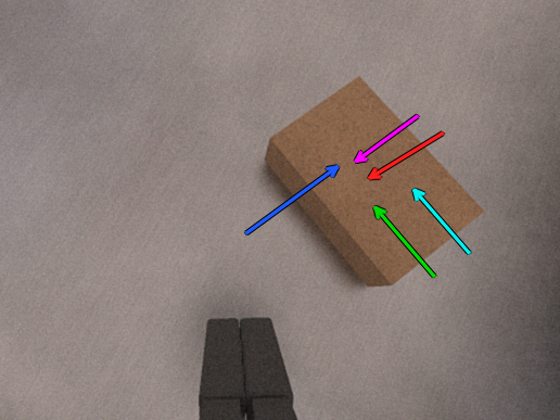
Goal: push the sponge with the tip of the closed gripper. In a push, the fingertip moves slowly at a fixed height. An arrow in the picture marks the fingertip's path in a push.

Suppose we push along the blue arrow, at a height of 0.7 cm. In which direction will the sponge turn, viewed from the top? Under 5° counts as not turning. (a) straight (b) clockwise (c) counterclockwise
b
